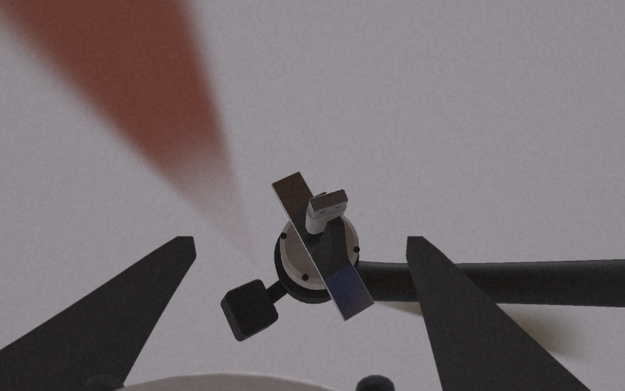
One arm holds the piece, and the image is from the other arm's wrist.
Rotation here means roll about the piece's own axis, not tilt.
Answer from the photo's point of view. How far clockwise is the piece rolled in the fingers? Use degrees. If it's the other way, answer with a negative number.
+9
